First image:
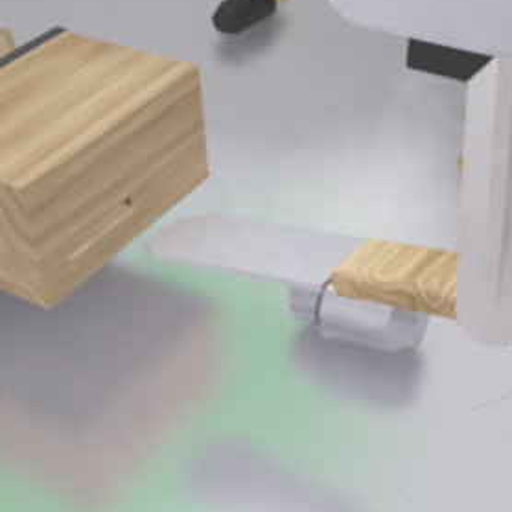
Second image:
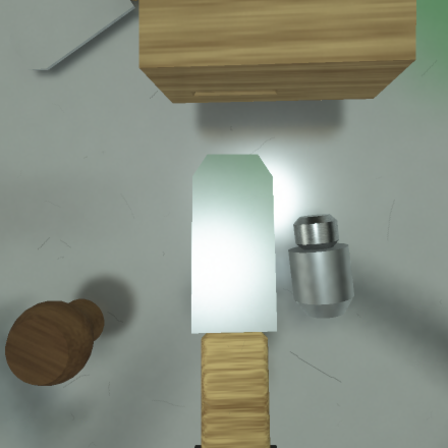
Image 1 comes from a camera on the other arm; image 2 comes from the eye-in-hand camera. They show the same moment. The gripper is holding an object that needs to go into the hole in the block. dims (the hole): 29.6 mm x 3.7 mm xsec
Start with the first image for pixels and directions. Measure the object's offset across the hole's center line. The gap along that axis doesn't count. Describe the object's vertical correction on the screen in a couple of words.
Move it down
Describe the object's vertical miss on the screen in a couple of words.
Too far up
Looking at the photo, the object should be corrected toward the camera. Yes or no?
No
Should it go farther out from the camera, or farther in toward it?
Farther out from the camera, 5.1 mm.
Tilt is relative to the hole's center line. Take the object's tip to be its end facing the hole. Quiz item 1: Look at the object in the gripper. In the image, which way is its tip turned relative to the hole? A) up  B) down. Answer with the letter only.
B
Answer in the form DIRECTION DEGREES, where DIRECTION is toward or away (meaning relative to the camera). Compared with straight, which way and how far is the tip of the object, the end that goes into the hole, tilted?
away 6
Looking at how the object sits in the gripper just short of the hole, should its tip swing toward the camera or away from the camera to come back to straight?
Its tip should swing 6° toward the camera.
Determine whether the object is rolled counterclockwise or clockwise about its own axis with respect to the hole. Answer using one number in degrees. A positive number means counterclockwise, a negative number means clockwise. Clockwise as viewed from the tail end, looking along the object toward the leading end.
-8
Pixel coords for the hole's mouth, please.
(102, 227)
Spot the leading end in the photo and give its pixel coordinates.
(162, 230)
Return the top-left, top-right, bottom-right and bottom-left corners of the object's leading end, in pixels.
(142, 241), (181, 216), (181, 219), (143, 244)
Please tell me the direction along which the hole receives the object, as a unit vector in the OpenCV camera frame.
[-0.85, -0.30, 0.43]
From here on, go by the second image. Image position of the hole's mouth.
(234, 92)
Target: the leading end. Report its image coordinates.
(232, 154)
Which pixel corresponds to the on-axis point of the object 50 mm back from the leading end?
(234, 301)
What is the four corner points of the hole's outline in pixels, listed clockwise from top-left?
(193, 92), (274, 90), (274, 93), (195, 95)
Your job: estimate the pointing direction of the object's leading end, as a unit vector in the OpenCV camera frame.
[-0.01, -0.99, 0.15]
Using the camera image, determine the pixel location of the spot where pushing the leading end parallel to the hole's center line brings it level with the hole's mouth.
(232, 87)
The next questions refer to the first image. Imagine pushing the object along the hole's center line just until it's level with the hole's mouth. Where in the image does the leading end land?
(98, 207)
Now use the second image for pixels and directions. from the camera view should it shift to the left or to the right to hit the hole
to the right
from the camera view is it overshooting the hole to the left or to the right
to the left
